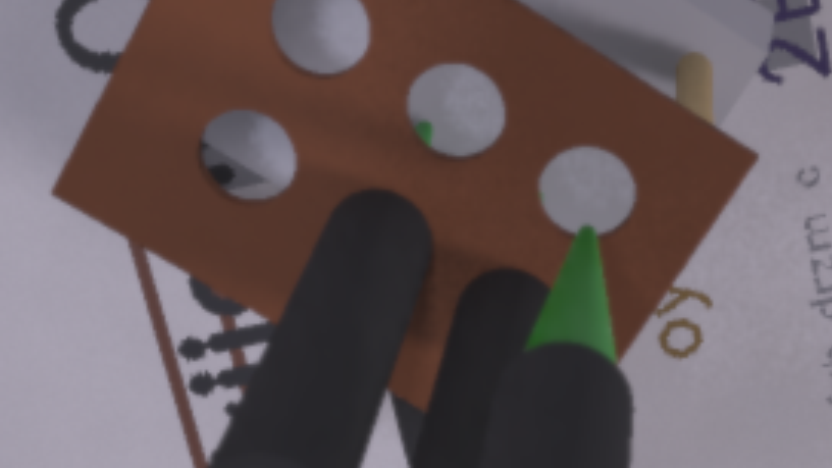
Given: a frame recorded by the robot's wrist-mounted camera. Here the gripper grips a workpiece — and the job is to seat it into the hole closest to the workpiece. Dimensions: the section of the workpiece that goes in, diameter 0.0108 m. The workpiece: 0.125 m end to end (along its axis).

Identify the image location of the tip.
[586, 234]
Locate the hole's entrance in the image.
[586, 195]
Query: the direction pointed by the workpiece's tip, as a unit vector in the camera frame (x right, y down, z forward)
[0.03, -0.49, 0.87]
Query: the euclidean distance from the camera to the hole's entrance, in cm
25.4 cm
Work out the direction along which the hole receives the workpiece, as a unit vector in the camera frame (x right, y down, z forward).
[0.03, -0.48, 0.88]
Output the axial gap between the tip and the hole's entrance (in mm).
12.9 mm
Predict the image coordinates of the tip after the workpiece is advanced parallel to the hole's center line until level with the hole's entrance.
[591, 198]
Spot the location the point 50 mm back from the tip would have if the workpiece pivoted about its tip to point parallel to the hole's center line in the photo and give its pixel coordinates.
[561, 409]
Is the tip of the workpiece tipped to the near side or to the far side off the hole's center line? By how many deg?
0 degrees
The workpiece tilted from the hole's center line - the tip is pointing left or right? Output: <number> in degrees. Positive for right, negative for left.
0
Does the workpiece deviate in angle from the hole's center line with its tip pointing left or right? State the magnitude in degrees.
0 degrees
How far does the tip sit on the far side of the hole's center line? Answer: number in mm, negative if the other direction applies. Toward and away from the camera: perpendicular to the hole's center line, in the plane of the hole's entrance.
0.3
